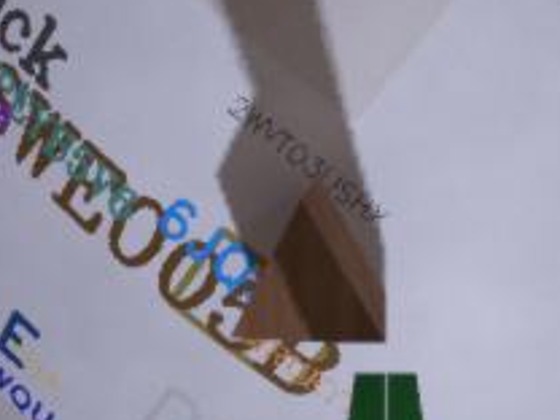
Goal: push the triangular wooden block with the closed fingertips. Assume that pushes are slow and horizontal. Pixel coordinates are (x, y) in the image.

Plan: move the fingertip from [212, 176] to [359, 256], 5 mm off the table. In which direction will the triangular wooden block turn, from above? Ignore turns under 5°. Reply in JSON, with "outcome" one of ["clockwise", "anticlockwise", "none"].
{"outcome": "clockwise"}
